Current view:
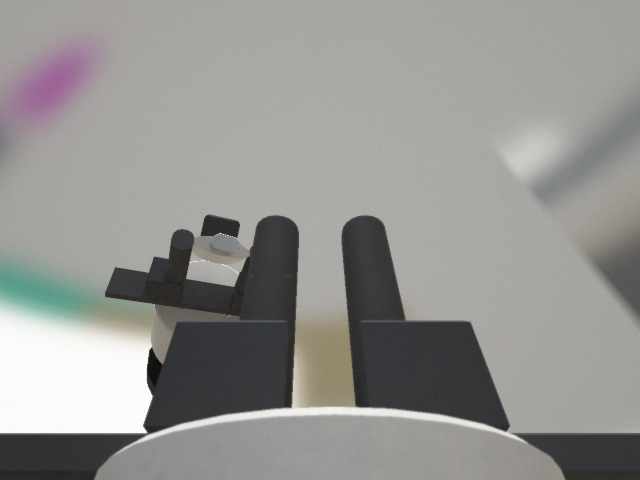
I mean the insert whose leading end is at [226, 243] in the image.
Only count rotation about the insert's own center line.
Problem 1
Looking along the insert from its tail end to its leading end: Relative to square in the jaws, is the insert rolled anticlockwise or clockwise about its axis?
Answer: Anticlockwise
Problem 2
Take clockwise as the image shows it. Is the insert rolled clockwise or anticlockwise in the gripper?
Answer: Clockwise
